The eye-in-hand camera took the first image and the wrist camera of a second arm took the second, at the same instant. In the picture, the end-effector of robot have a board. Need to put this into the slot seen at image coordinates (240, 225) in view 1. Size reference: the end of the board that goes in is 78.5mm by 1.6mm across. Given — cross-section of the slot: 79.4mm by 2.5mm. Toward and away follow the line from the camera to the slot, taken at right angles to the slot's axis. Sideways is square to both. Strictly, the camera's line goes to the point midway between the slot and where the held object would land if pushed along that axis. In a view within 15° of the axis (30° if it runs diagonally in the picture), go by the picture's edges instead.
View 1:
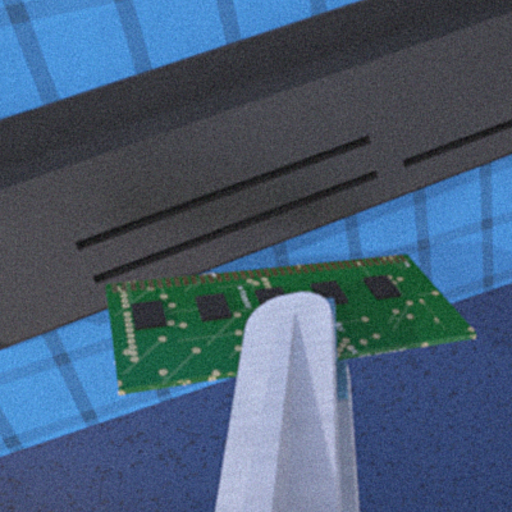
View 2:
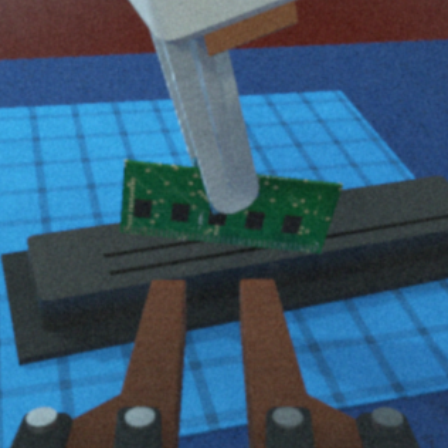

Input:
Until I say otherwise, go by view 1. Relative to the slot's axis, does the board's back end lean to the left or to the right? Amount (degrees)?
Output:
0.5° right
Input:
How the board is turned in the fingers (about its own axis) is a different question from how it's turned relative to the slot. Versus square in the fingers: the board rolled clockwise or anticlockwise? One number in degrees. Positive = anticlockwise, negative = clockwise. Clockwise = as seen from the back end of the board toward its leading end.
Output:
-19.7
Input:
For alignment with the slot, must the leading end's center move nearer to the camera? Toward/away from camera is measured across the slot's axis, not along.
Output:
Yes
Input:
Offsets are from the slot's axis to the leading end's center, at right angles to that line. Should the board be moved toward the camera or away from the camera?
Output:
toward the camera
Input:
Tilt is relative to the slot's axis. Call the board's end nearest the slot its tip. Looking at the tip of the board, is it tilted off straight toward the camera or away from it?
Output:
Toward
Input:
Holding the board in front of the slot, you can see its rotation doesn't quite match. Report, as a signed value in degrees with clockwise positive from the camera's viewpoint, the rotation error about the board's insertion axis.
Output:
+19.7 degrees
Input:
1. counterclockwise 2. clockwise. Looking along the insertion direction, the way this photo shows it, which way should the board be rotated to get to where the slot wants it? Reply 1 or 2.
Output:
1
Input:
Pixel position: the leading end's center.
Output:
(268, 269)
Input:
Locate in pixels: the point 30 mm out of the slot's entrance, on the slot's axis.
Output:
(267, 282)
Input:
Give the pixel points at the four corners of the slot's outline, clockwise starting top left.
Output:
(95, 275), (373, 170), (375, 179), (99, 282)
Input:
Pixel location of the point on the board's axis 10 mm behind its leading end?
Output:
(280, 292)
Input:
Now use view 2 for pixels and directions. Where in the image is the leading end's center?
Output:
(220, 242)
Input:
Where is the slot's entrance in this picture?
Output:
(206, 257)
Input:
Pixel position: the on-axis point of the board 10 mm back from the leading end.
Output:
(224, 223)
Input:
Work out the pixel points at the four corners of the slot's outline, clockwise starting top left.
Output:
(111, 270), (291, 240), (293, 244), (113, 275)
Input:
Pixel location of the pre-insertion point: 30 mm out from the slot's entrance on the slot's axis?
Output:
(212, 197)
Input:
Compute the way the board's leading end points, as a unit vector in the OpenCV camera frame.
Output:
[-0.12, 0.75, 0.65]
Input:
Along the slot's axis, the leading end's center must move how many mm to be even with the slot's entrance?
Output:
13.6 mm
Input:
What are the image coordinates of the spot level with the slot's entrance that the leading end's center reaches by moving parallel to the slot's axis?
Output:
(217, 268)
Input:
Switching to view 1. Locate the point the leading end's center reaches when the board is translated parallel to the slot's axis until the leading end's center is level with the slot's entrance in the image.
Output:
(256, 245)
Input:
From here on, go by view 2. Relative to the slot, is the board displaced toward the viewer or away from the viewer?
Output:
Toward the viewer
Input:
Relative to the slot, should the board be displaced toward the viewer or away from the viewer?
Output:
Away from the viewer
